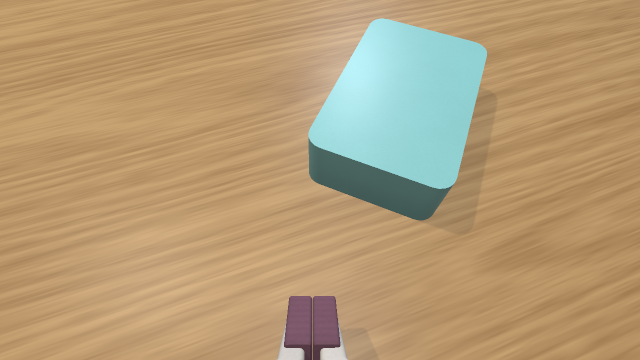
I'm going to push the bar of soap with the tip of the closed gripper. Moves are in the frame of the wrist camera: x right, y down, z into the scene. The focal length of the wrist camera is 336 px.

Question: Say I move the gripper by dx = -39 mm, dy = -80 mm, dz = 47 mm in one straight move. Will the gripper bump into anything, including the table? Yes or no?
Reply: No
